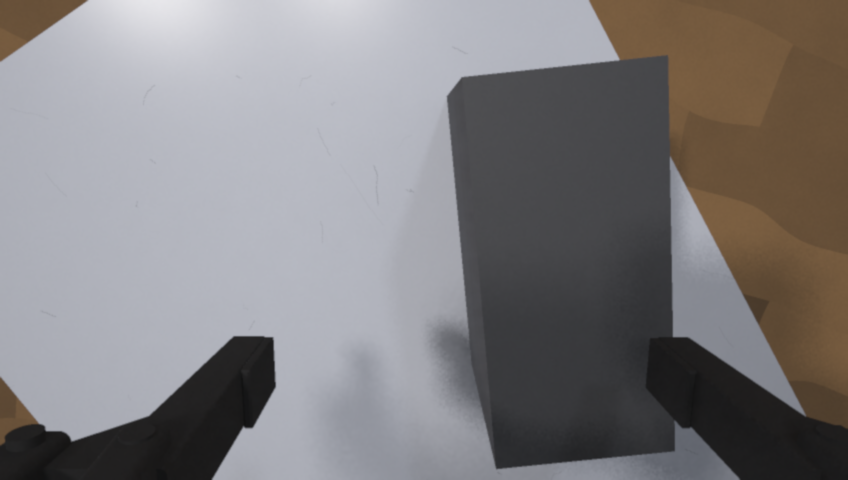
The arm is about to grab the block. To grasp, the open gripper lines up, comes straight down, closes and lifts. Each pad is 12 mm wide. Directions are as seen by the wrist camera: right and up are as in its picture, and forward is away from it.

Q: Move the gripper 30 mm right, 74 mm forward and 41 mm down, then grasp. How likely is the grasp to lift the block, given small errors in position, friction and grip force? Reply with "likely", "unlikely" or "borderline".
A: unlikely
